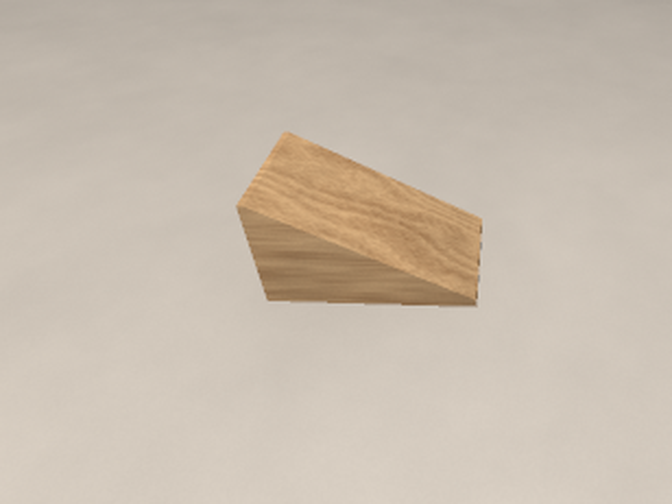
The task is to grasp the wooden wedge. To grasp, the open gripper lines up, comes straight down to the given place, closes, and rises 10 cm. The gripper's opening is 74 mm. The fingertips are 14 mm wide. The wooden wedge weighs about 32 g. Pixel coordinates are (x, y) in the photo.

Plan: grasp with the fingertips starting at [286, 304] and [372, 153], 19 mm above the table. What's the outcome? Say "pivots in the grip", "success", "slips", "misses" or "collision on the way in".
success
